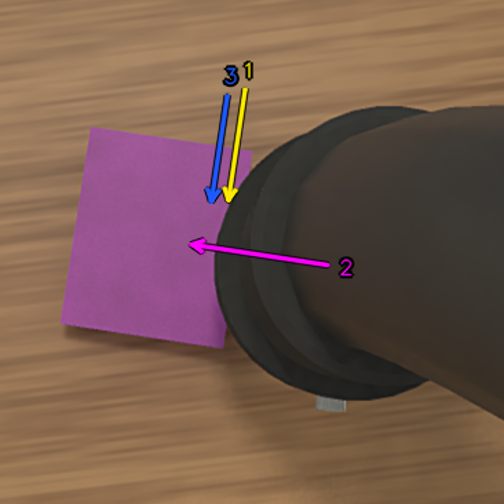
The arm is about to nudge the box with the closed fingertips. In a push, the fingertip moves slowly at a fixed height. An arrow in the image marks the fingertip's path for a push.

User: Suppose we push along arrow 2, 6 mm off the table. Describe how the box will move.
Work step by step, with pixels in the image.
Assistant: The push goes from [327, 265] to [191, 244].
In the image, it goes mostly left.
The center of mass is at [157, 239].
The push's line passes through the center of mass.
Pushing left, through the center of mass, slides it with almost no turn.
Answer: It slides along with almost no turn.
